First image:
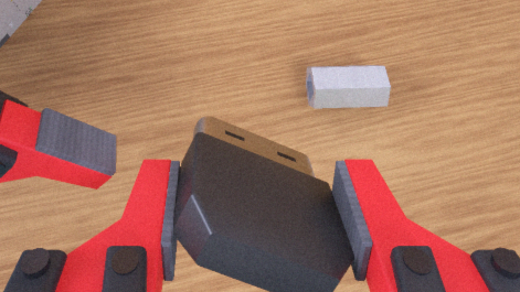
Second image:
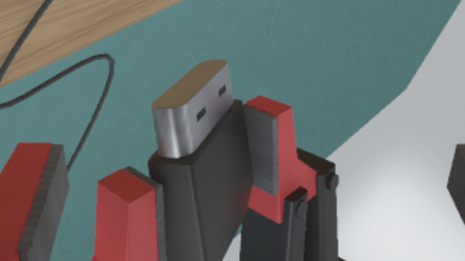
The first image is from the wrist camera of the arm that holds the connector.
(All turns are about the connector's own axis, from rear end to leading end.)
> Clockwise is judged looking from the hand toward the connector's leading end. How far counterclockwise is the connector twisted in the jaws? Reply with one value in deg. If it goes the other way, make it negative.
-24.7
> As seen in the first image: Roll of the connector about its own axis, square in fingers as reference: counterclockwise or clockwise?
clockwise
